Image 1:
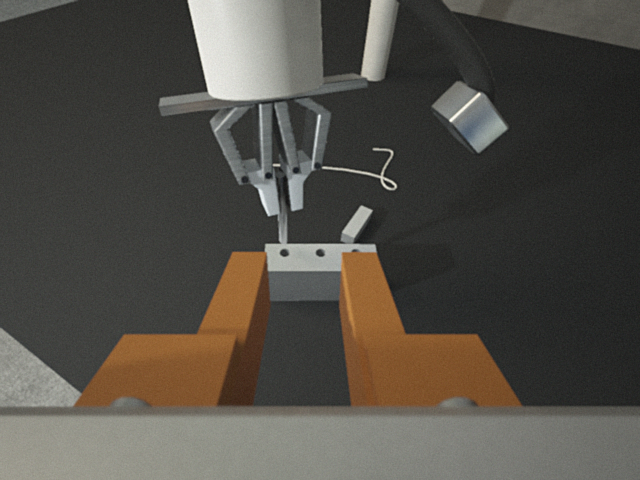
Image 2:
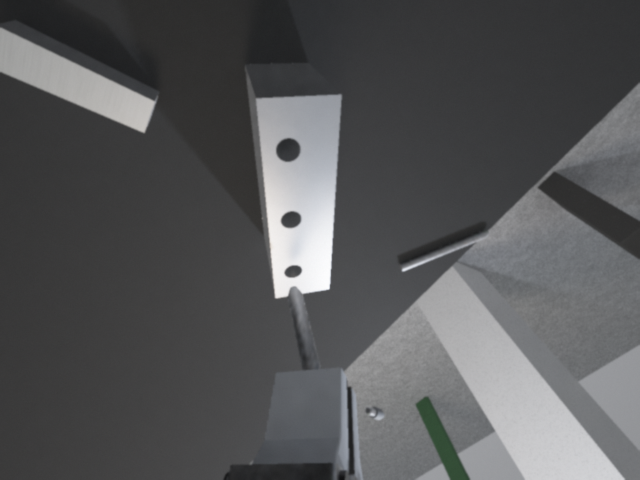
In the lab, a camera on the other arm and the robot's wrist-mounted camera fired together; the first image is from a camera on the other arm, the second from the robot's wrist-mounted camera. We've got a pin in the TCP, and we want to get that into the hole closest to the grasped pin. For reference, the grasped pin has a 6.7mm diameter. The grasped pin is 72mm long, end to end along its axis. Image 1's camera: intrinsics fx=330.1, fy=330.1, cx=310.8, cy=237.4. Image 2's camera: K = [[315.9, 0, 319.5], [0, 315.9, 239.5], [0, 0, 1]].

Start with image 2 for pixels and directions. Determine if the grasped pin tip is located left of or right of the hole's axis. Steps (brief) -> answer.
Leading end at (293, 288), hole at (293, 271)
Gap along the axis ≈ 10.2 mm
Pushed straight in, it lands at (289, 272)
Its miss has a component of 3.9 px left
Scale that way ≈ 2.1 px/mm
Offset = 3.9 / 2.1 = 1.9 mm
Answer: Left
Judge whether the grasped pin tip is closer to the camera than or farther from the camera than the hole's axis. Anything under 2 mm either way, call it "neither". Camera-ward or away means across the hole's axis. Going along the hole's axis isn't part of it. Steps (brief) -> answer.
Image 2: leading end at (293, 288), hole at (293, 271)
Image 1: leading end at (283, 243), hole at (284, 252)
Let g be the gap along the axis, d the offset away from image 2's camera, and s the offset to the right in image 2
s ≈ -1.9 mm
In image 2 it looks 7.5 mm out along the axis: 0.72 g + 0.69 d + 0.01 s = 7.5
In image 1 it looks -0.4 mm across the axis (right is positive): -1.0 d + 0.08 s = -0.4
Solving: g = 10.2 mm, d = 0.2 mm
Answer: neither
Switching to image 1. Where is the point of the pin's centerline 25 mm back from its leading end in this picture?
(282, 223)
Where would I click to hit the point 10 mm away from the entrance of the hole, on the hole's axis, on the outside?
(284, 245)
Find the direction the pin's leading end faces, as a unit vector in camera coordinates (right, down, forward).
[-0.03, 0.65, 0.76]
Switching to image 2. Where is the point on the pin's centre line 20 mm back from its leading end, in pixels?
(301, 325)
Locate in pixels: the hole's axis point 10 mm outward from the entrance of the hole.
(297, 286)
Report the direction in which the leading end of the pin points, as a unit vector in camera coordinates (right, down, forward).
[-0.23, -0.63, 0.74]
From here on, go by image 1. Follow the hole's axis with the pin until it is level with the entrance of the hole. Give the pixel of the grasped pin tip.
(284, 251)
